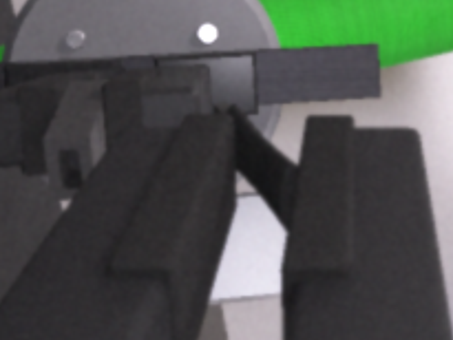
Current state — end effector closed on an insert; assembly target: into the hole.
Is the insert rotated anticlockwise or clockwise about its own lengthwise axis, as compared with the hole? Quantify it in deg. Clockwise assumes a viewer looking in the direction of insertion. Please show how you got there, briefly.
Across its tip, its midline runs from (213, 121) to (227, 119)
Matched to the hole, that would run from (213, 121) to (227, 118)
So it's rolled about 1° clockwise
Final answer: clockwise, 1°

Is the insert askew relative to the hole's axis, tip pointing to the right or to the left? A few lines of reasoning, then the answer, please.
Tip at (220, 120)
20 mm back along its center line: (269, 174)
If it were straight, that would be at (221, 186)
The difference has a component of 45.4 px to the right
At about 8.42 px/mm, that's 45.4 / 8.42 = 5.4 mm
Its tail end leans asin(5.4 / 20) = 16° that way, so its tip points to the left
Final answer: left

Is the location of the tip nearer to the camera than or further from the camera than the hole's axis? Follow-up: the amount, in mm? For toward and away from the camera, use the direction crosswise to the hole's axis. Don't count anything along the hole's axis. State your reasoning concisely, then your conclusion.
Tip at (220, 120), hole at (70, 169)
Gap along the axis ≈ 0.5 mm
Pushed straight in, it lands at (220, 118)
Its miss has a component of 72.6 px nearer to the camera
Scale that way ≈ 6.54 px/mm
Offset = 72.6 / 6.54 = 11.1 mm
Final answer: nearer, 11.1 mm

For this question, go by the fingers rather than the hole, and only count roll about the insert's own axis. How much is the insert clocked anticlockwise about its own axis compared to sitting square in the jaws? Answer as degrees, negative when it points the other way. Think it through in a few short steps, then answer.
Across its tip, its midline runs from (213, 121) to (227, 119)
Square in the fingers, that would run from (213, 121) to (227, 119)
So it's rolled about 0°
Final answer: 0

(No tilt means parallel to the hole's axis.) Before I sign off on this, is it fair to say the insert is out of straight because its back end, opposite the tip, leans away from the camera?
No

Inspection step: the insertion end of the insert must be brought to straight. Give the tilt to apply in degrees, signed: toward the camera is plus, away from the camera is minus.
6°

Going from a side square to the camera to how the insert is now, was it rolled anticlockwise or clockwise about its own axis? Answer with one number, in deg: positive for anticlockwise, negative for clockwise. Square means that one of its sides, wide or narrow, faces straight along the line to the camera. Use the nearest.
-35

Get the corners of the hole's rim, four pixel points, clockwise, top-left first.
(57, 150), (78, 148), (83, 188), (62, 189)

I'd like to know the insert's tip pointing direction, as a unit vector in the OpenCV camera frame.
[-0.44, -0.26, 0.86]

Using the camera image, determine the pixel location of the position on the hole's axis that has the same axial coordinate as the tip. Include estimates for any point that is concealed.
(69, 171)
